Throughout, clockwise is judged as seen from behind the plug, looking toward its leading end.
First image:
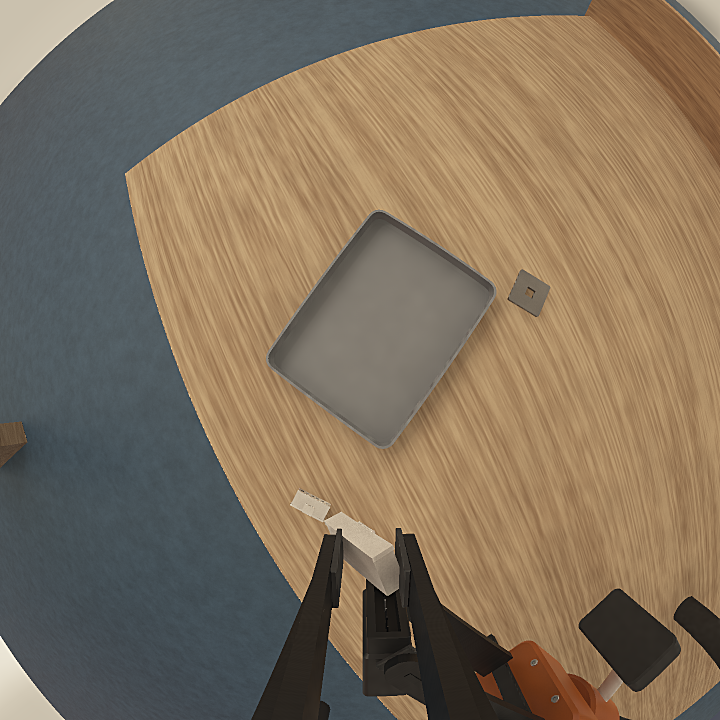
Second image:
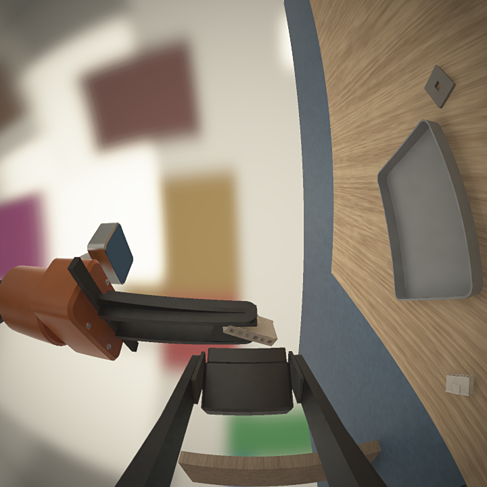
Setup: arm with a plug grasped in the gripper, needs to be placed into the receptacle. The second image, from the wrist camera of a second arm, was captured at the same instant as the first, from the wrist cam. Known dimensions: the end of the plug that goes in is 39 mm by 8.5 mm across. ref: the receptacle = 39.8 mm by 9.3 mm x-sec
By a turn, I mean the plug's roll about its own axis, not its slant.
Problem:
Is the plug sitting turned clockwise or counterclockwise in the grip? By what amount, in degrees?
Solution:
Counterclockwise, 31°

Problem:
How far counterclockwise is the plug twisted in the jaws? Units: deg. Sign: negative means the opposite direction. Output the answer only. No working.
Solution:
+31
